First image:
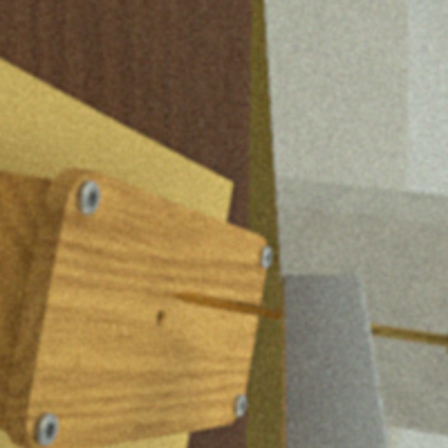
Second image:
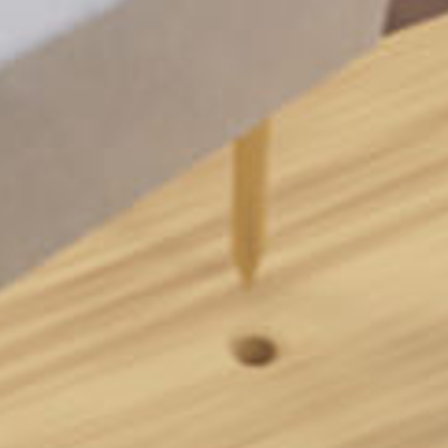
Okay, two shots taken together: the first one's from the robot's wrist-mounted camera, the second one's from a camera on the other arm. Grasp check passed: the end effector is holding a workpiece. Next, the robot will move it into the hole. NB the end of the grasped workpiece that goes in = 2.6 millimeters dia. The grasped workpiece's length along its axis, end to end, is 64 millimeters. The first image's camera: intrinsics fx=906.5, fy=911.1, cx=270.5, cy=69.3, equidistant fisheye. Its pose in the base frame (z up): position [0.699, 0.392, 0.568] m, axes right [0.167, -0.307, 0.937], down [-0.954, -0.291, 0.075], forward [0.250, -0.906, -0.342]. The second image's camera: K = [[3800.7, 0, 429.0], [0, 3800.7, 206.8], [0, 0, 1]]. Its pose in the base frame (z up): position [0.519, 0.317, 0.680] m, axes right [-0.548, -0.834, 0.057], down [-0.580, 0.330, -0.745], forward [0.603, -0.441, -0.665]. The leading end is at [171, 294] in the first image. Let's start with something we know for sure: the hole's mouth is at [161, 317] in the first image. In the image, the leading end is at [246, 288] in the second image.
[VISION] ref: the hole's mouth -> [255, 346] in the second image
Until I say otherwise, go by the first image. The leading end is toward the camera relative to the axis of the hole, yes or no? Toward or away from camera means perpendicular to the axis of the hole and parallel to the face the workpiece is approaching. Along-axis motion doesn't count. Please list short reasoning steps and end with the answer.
The first image: leading end at [171, 294], hole at [161, 317]
The second image: leading end at [246, 288], hole at [255, 346]
Let g be the gap along the axis, d the offset away from the first image's camera, and s the offset downward in the first image
s ≈ -5.7 mm
In the first image it looks 1.1 mm out along the axis: 0.91 g + 0.42 d + 0.01 s = 1.1
In the second image it looks -0.8 mm across the axis (right is positive): 0.85 d + 0.52 s = -0.8
Solving: g = 0.1 mm, d = 2.5 mm
Final answer: No
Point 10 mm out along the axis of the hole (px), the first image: [201, 326]
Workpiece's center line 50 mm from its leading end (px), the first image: [386, 331]
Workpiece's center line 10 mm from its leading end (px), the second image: [249, 189]
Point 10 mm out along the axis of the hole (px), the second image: [259, 247]
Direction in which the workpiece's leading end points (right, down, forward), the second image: [-0.05, 0.74, 0.67]
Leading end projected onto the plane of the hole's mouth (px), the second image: [246, 289]
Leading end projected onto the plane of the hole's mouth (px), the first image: [170, 294]
